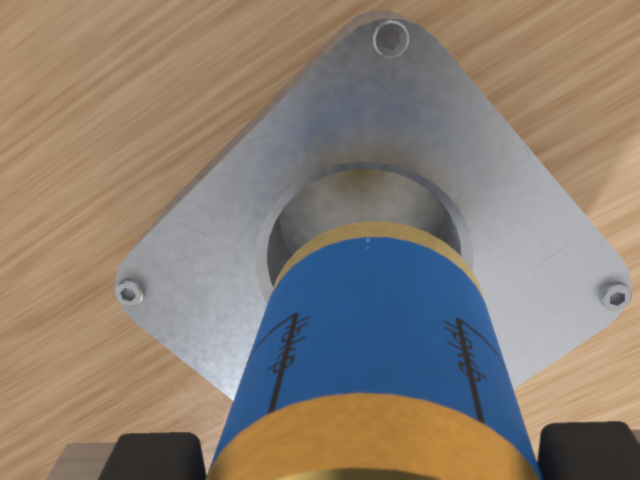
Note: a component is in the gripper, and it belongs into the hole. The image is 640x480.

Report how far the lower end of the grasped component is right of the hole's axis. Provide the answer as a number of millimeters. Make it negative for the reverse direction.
2
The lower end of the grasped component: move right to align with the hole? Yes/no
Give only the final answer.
no
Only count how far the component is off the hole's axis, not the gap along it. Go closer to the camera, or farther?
Closer.
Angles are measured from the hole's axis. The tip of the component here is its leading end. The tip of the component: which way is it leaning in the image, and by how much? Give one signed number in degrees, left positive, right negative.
-3°
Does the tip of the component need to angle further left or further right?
Further left
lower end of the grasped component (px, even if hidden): (375, 314)
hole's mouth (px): (363, 266)
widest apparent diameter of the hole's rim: 197 px
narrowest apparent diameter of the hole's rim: 175 px
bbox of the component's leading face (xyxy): [283, 228, 470, 389]
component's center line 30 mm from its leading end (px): (373, 441)
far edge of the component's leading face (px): (380, 389)
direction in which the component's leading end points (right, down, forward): [0.08, -0.40, 0.91]
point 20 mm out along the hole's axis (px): (366, 322)
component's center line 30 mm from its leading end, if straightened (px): (386, 442)
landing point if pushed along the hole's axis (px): (372, 273)
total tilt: 3°
